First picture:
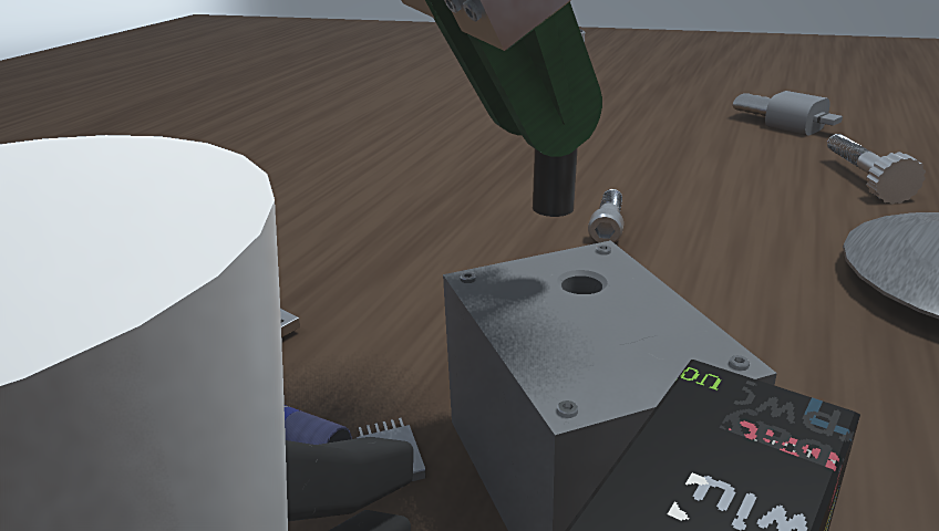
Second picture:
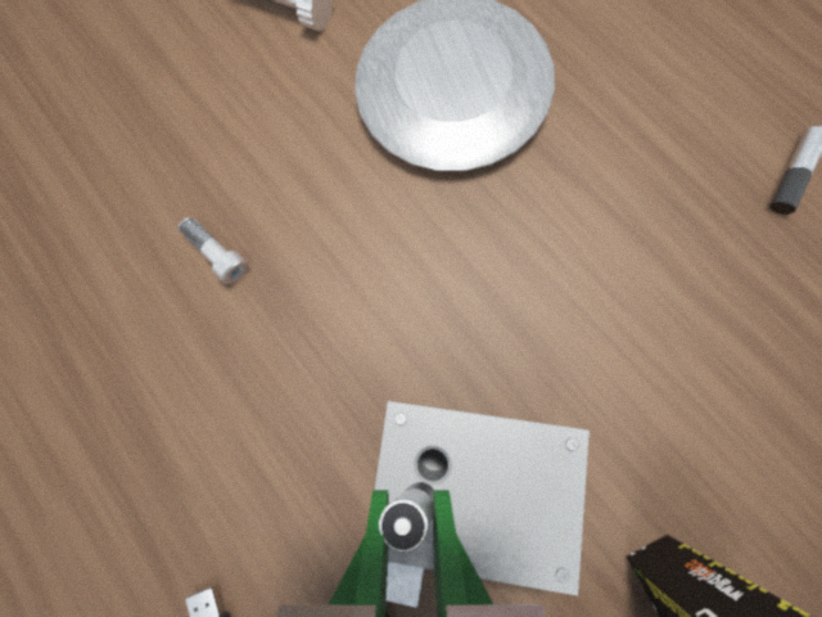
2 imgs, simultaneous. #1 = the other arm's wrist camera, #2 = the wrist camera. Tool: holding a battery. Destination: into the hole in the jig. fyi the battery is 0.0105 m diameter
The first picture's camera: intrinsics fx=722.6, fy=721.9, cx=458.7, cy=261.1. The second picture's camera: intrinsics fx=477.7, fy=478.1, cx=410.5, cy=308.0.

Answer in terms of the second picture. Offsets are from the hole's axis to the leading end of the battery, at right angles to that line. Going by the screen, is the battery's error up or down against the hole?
The error is down on the screen.

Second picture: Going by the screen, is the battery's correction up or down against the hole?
The correction is up on the screen.

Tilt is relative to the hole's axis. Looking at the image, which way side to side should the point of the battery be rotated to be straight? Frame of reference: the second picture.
Left

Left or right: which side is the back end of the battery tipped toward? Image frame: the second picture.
Left

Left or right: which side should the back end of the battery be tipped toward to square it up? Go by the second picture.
Right

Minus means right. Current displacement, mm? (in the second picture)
3.1 mm

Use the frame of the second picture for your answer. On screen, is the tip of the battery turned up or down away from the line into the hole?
down

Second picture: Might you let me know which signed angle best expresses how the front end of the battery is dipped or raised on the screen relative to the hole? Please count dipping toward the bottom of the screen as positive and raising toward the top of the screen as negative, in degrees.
+3°

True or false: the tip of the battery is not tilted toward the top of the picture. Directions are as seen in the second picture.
True
